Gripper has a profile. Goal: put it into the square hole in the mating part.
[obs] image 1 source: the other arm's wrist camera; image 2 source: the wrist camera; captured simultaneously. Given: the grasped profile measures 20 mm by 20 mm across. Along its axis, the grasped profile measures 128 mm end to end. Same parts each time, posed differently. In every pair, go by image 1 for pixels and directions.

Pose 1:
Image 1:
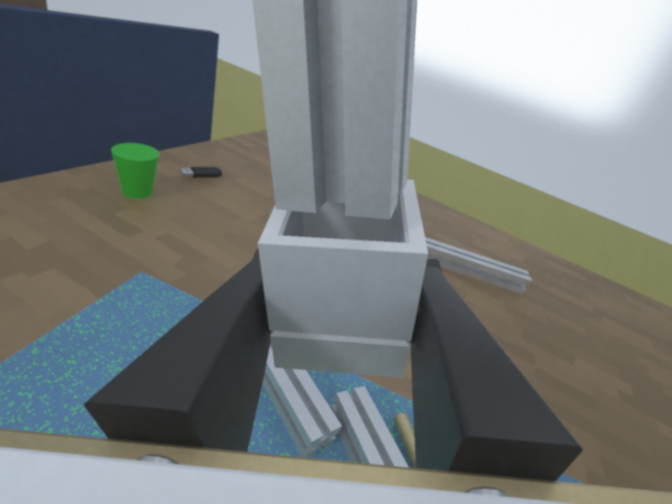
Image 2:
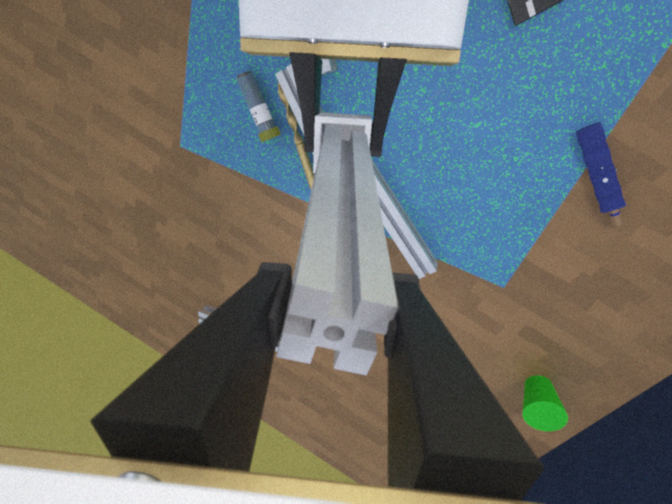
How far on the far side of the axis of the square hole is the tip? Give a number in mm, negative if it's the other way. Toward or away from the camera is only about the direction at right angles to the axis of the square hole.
0

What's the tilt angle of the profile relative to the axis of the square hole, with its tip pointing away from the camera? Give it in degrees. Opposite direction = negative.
-8.2

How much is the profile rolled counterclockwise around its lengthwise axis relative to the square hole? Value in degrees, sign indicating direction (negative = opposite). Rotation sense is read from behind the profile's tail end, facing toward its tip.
-12.3

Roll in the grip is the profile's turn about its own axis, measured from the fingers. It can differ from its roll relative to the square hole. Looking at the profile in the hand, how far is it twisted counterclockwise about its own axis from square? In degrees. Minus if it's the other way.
-12.5

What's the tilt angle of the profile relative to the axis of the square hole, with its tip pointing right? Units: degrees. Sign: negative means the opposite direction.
2.8

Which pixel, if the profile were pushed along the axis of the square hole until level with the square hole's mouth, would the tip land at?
x=346, y=206

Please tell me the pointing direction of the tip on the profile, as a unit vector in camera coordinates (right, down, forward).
[0.03, 0.89, 0.46]

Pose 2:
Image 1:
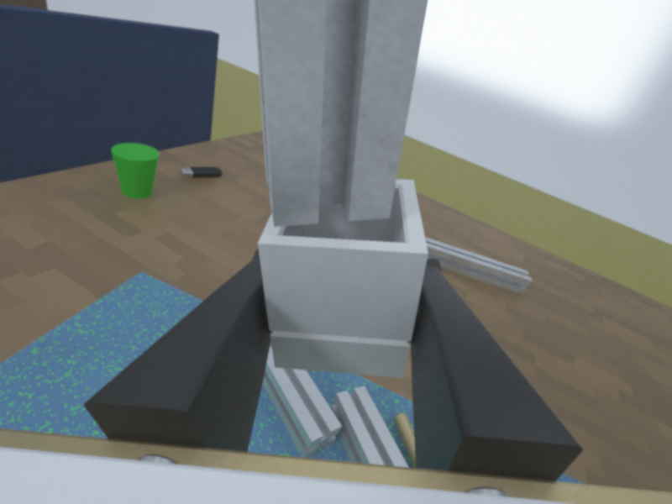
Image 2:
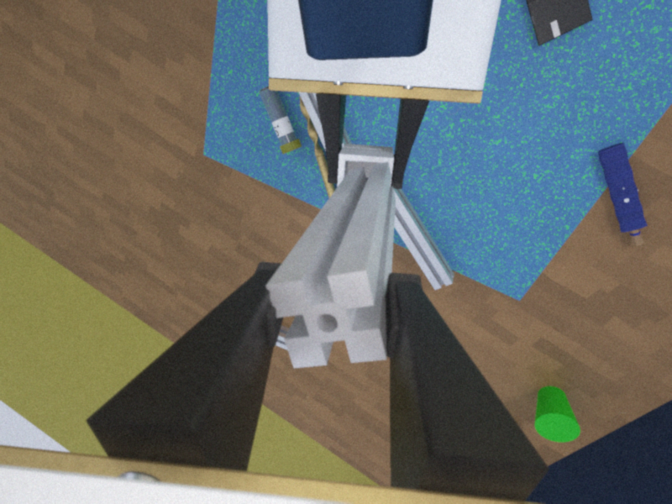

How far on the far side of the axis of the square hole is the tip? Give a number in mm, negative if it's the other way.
0

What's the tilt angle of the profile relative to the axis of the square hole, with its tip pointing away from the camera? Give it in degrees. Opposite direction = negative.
3.0

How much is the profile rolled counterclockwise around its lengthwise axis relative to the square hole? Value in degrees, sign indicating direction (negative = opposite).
17.3

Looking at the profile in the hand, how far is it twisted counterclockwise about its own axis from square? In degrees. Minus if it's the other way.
17.1

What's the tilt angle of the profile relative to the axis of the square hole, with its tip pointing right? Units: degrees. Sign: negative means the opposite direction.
-2.6

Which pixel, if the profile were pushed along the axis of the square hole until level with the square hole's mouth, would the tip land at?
x=322, y=205

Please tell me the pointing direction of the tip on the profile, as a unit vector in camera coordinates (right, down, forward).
[-0.06, 0.78, 0.63]
